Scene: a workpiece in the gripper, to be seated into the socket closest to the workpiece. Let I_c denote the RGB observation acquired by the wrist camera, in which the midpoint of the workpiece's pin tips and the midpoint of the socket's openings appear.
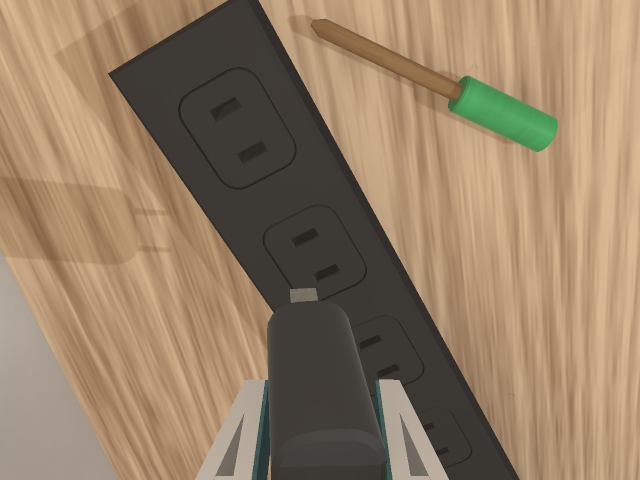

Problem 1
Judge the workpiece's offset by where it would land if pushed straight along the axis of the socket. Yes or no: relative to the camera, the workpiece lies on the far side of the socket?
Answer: Yes
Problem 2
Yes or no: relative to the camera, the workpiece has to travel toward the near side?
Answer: Yes
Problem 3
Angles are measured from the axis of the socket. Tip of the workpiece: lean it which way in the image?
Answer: Right
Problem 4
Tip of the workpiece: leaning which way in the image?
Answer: Left
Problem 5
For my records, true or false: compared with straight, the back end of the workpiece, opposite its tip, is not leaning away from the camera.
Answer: True
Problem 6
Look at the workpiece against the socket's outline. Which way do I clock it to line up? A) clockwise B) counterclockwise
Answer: B
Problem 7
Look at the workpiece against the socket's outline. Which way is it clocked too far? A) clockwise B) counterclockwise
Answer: A
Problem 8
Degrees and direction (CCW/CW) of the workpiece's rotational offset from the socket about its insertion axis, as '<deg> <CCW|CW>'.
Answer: 28.4 CW
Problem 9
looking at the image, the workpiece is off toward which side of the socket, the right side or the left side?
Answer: the left side
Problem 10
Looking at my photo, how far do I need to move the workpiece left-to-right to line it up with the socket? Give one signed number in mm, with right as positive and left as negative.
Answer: +3 mm
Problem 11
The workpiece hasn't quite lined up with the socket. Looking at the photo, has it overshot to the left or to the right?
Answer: It has overshot to the left.
